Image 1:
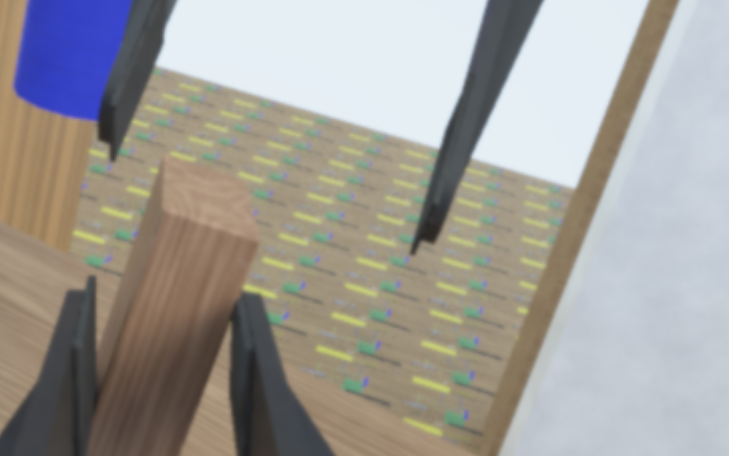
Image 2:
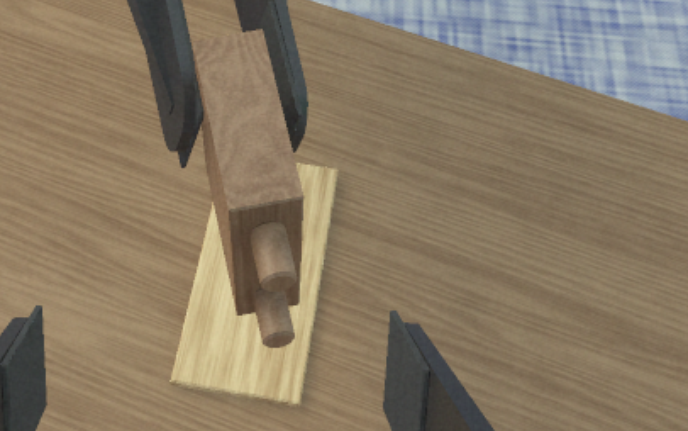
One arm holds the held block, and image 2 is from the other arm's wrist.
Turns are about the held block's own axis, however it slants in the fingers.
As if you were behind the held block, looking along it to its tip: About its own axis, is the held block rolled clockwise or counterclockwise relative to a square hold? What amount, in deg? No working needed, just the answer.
Clockwise, 18°
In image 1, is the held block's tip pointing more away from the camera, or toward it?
Away
